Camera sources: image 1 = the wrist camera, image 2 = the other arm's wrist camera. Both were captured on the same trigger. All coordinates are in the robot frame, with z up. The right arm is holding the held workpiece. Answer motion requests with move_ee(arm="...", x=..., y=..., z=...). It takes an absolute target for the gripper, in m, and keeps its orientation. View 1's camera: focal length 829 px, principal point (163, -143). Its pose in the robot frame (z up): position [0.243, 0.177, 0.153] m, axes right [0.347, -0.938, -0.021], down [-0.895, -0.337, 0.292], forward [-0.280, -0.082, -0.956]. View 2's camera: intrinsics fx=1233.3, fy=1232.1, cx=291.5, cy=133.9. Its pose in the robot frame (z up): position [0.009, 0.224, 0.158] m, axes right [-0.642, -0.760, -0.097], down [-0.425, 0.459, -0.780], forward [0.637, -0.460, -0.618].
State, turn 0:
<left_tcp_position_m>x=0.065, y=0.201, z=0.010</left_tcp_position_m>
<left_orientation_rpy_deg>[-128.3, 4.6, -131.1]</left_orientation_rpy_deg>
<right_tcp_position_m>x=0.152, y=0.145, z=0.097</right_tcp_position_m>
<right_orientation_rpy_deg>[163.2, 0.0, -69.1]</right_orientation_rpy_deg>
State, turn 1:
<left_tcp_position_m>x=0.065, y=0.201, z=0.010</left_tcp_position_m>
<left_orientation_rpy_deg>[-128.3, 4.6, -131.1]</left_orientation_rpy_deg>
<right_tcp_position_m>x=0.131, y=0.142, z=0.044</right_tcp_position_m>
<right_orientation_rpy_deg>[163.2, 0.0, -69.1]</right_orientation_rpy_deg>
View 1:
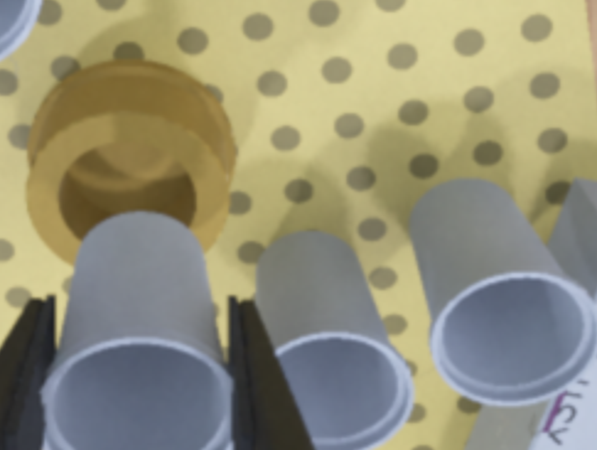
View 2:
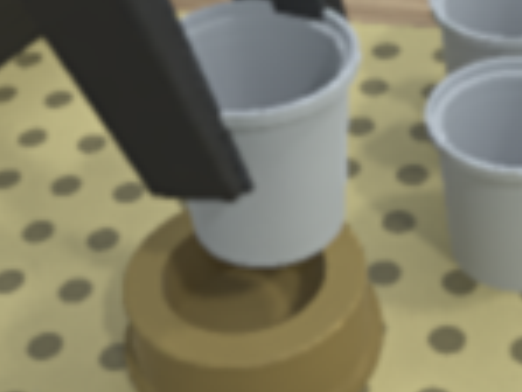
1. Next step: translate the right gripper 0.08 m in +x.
move_ee(arm="right", x=0.211, y=0.142, z=0.044)
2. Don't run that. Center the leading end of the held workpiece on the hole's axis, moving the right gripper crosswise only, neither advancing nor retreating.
move_ee(arm="right", x=0.134, y=0.147, z=0.044)
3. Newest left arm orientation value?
[-128.3, 4.6, -131.1]
